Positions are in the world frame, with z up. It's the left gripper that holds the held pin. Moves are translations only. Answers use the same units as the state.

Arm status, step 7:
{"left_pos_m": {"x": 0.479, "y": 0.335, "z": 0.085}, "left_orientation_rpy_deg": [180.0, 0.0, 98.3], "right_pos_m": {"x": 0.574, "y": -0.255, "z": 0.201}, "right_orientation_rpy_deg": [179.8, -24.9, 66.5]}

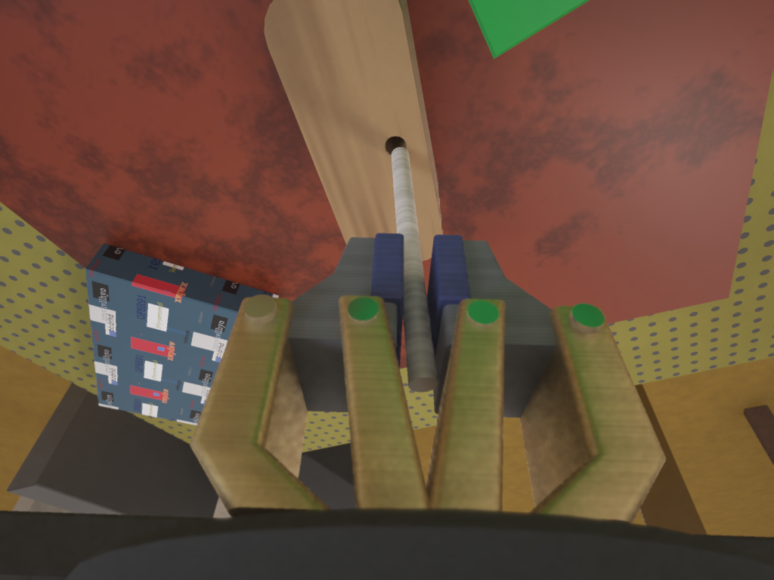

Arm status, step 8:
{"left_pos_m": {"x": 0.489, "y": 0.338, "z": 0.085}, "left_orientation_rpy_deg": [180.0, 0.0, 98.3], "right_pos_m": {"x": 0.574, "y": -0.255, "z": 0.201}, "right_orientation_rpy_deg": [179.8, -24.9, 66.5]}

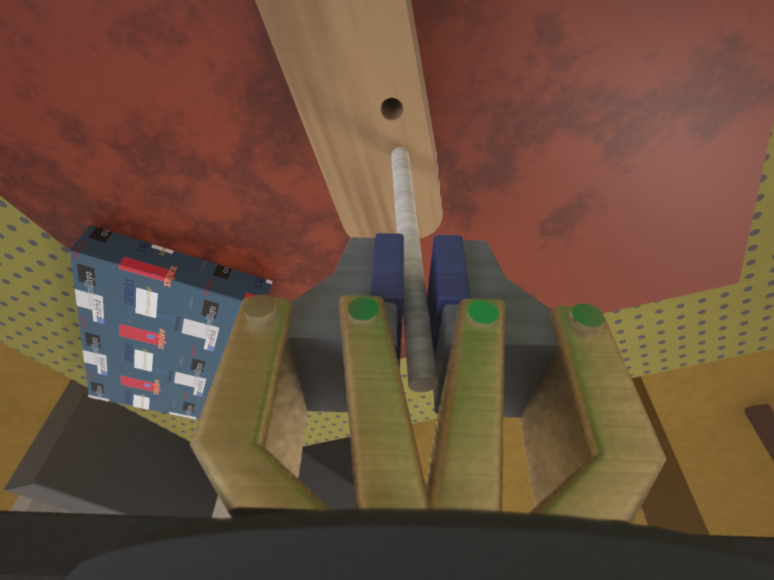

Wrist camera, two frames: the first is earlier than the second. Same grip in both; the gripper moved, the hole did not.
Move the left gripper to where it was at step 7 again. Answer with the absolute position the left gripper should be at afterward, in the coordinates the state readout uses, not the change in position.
{"x": 0.479, "y": 0.335, "z": 0.085}

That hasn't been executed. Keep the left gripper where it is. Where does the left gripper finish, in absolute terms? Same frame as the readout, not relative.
{"x": 0.489, "y": 0.338, "z": 0.085}

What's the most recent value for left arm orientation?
[180.0, 0.0, 98.3]
